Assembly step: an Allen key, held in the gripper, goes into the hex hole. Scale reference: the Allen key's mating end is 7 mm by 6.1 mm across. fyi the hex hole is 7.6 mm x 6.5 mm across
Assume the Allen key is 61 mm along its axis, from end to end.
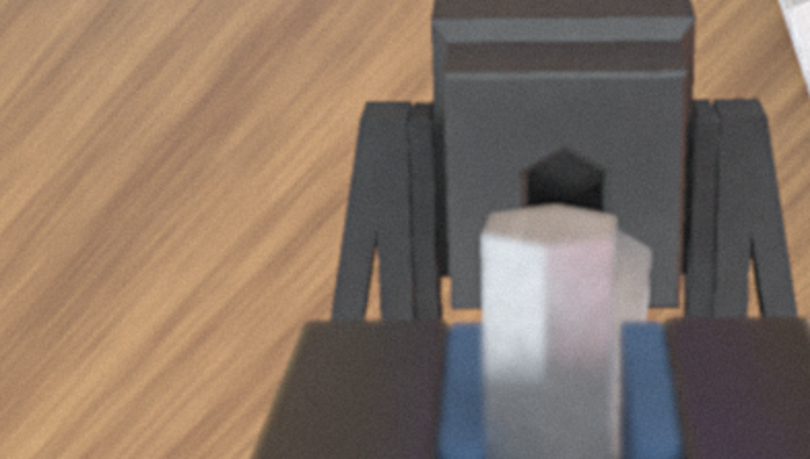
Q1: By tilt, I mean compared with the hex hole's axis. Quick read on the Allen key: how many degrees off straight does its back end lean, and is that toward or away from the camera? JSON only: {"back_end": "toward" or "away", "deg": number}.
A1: {"back_end": "toward", "deg": 6}
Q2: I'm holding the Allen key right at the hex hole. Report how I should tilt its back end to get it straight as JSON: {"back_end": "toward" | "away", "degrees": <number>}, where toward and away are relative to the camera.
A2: {"back_end": "away", "degrees": 6}
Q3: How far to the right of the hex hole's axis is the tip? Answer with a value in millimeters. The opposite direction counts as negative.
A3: 3.3
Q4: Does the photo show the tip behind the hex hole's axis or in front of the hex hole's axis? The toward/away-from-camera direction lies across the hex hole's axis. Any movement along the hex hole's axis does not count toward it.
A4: Behind
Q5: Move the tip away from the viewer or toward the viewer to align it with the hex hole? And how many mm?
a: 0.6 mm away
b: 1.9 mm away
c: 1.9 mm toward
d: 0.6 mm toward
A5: c
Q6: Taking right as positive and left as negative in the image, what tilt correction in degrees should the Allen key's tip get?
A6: -5°
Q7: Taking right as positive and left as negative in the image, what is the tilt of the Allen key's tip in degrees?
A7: 5°
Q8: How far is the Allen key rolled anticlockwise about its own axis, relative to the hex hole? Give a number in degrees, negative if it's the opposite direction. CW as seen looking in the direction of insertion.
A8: 0
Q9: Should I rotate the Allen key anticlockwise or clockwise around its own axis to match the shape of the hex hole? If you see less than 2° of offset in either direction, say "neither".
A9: neither
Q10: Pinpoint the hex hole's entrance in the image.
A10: (565, 196)
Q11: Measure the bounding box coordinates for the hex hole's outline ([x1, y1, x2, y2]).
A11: [526, 155, 604, 235]
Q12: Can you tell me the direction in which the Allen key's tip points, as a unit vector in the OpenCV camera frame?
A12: [0.09, -0.40, 0.91]
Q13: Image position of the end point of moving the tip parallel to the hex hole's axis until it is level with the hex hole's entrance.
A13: (606, 214)
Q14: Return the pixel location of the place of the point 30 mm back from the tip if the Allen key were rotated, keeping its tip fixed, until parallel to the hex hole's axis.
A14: (628, 444)
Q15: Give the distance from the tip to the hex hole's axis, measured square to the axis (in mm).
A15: 3.8 mm
